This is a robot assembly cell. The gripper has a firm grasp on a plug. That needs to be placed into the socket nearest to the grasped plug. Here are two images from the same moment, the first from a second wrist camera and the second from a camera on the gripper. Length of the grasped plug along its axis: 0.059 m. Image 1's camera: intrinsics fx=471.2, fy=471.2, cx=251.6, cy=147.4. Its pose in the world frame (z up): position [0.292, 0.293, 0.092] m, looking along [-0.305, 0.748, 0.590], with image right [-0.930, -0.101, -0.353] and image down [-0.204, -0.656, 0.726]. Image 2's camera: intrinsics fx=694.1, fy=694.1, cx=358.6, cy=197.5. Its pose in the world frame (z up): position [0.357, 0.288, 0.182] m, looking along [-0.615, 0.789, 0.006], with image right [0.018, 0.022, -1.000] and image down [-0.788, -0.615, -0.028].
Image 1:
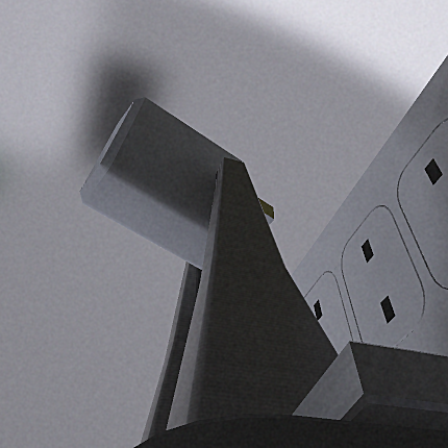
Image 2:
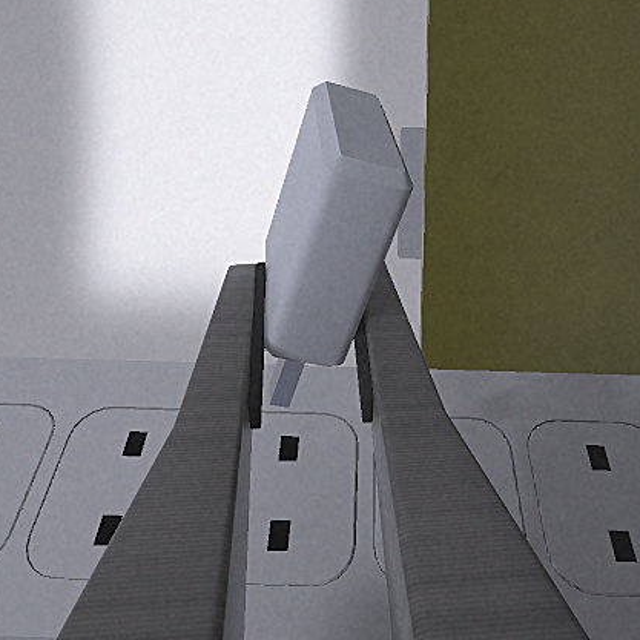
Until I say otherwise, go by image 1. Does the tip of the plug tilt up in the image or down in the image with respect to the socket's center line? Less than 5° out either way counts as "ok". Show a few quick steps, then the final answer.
Tip at (271, 239)
50 mm back along its center line: (136, 156)
If it were straight, that would be at (111, 214)
The difference has a component of 59.6 px up in the image
At about 3.5 px/mm, that's 59.6 / 3.5 = 17.0 mm
Its rear end leans asin(17.0 / 50) = 20° that way, so its tip points down in the image
So: Down

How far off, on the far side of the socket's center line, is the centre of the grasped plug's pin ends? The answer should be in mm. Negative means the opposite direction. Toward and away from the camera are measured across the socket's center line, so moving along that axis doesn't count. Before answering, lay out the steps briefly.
Image 1: tip at (271, 239), socket at (377, 278)
Image 2: tip at (278, 360), socket at (284, 489)
Let g be the gap along the axis, d the offset away from image 1's camera, and s the offset downward in image 1
s ≈ -7.2 mm
In image 1 it looks 33.1 mm out along the axis: 0.82 g + 0.57 d + 0.02 s = 33.1
In image 2 it looks 1.2 mm across the axis (right is positive): -0.64 d - 0.77 s = 1.2
Solving: g = 35.8 mm, d = 6.8 mm
So: 6.8

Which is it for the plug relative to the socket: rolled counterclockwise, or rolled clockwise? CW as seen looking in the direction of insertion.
Counterclockwise

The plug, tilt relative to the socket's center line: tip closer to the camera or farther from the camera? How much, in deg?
Farther, 6°
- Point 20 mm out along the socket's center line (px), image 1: (322, 270)
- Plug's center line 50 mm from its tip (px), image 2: (346, 161)
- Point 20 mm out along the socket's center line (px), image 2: (280, 441)
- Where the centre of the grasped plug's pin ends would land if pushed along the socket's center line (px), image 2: (285, 452)
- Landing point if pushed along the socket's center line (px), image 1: (367, 254)

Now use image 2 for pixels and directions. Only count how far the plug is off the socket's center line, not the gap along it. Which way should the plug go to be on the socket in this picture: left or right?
left

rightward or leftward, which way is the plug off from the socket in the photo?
rightward
